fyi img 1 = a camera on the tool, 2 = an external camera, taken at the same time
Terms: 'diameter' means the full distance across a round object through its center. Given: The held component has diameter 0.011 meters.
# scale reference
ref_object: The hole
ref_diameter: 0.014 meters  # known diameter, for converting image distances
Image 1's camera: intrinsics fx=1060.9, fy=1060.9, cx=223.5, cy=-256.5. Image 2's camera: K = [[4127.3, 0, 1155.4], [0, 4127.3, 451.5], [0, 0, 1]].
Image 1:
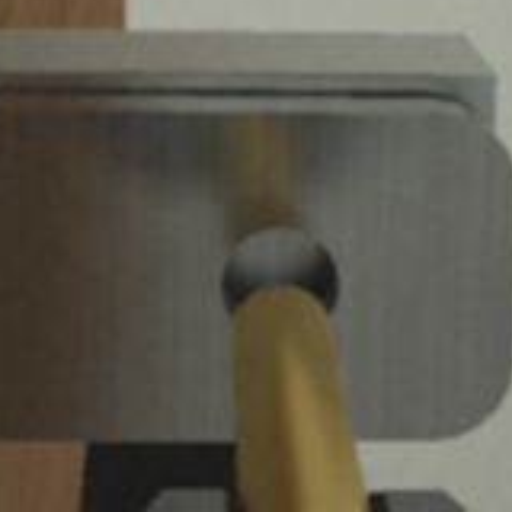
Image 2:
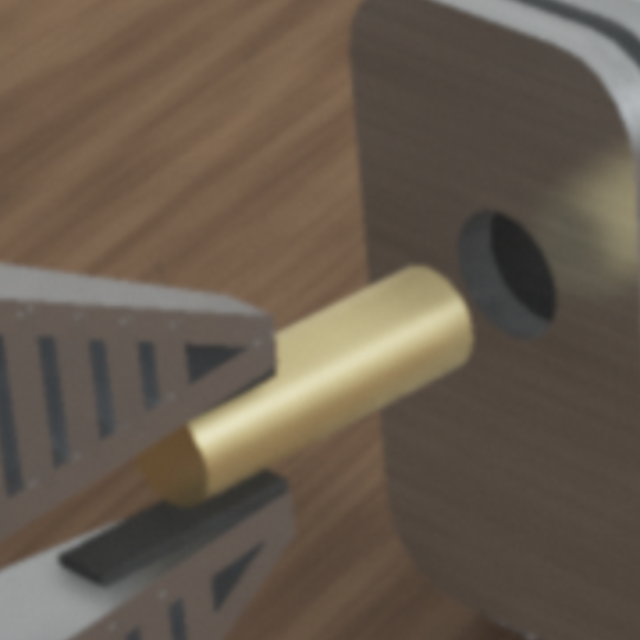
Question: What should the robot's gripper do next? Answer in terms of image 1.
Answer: It's lined up and straight, so guide it straight in.

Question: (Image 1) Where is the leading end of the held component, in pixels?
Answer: (280, 335)

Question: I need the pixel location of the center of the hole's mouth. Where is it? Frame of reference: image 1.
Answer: (280, 286)

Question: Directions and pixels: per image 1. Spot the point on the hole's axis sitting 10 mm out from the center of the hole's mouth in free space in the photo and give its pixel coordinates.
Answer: (287, 337)

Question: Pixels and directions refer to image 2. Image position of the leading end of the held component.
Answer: (432, 317)

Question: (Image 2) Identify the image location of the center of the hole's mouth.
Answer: (506, 275)

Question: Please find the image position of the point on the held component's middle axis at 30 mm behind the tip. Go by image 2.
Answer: (203, 435)

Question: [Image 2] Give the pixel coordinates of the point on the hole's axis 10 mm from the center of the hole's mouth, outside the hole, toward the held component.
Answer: (434, 311)

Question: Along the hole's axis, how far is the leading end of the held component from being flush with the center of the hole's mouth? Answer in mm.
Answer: 10.1 mm

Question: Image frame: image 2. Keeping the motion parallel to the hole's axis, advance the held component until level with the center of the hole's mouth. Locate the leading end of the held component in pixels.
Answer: (504, 281)

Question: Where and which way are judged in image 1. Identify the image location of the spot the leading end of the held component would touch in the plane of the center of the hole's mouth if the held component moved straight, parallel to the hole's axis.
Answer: (273, 283)
